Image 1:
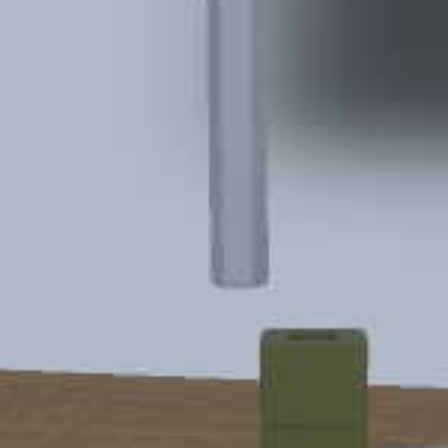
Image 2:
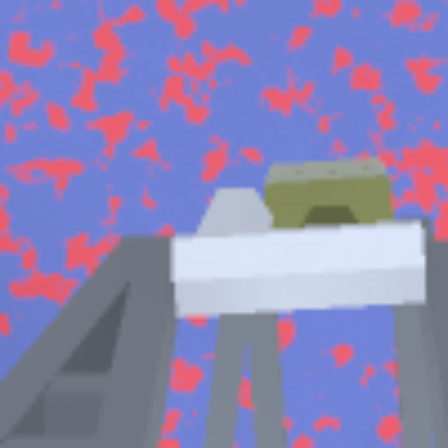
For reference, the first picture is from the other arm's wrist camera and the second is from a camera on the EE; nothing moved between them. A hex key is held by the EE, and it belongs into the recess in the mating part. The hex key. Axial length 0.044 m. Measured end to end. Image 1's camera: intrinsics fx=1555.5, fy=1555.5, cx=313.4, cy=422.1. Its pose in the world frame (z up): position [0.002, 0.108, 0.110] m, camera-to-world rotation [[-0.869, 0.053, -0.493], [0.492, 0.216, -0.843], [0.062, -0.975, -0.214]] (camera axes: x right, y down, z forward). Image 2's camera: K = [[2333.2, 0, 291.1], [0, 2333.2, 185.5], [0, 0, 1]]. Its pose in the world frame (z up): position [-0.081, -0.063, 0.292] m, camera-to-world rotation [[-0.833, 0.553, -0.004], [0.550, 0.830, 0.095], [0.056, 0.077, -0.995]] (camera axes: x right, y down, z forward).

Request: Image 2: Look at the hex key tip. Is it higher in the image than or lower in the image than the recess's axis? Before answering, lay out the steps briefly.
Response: Tip at [237, 218], recess at [331, 237]
Gap along the axis ≈ 5.3 mm
Pushed straight in, it lands at [239, 213]
Its miss has a component of 24.4 px up in the image
Scale that way ≈ 11.01 px/mm
Offset = 24.4 / 11.01 = 2.2 mm
So: Higher

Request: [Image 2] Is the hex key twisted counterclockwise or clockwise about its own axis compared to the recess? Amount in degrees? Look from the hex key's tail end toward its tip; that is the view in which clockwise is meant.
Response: 0 deg

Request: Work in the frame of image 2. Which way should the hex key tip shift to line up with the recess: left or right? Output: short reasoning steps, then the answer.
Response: Tip at [237, 218], recess at [331, 237]
Gap along the axis ≈ 5.3 mm
Pushed straight in, it lands at [239, 213]
Its miss has a component of 91.9 px left
Scale that way ≈ 11.06 px/mm
Offset = 91.9 / 11.06 = 8.3 mm
So: Right
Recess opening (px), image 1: [313, 336]
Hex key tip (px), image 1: [239, 285]
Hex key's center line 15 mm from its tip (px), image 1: [238, 146]
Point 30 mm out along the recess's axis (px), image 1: [313, 53]
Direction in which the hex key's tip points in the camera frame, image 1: [0.00, 0.98, 0.21]
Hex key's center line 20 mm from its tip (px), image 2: [230, 242]
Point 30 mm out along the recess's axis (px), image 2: [335, 277]
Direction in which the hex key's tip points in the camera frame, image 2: [0.01, -0.08, 1.00]
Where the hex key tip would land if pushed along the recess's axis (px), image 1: [240, 332]

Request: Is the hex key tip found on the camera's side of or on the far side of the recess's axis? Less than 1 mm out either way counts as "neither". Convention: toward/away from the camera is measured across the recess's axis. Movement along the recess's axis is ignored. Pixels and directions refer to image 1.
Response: Far side

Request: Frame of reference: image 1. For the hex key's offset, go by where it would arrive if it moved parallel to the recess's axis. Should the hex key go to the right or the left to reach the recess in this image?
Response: The right

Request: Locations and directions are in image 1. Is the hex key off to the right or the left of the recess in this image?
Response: The left
